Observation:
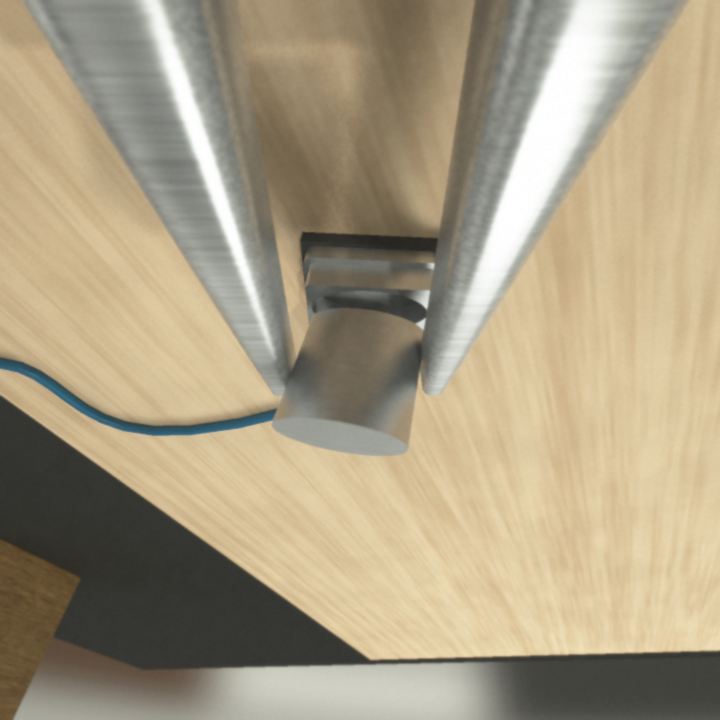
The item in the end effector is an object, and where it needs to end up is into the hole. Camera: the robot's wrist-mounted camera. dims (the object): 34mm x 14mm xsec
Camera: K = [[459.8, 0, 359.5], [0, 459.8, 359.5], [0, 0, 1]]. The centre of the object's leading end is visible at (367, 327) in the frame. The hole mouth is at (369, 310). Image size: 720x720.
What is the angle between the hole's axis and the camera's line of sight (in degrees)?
43°
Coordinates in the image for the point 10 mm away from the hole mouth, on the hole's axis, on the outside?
(367, 334)
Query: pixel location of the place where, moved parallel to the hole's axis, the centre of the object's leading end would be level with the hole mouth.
(368, 312)
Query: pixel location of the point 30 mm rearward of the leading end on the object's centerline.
(345, 409)
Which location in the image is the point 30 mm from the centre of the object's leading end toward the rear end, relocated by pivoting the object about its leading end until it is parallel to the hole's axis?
(360, 410)
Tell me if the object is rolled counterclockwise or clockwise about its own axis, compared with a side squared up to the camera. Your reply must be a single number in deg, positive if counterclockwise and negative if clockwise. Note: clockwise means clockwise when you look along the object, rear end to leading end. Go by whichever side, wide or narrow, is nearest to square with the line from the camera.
10
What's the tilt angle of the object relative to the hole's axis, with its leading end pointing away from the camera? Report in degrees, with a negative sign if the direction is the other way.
-1
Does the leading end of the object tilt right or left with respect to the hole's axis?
right
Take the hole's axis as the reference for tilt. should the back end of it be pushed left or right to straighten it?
right
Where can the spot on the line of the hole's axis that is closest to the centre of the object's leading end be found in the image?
(368, 325)
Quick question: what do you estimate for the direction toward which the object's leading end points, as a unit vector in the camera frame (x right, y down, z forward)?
[0.19, -0.74, 0.64]
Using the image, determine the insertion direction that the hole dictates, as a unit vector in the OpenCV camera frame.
[0.07, -0.75, 0.66]
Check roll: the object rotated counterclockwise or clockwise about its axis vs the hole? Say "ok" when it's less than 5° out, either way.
ok
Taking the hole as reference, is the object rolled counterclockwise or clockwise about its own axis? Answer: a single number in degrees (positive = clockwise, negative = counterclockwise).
0
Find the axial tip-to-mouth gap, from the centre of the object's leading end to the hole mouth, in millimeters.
6.6 mm
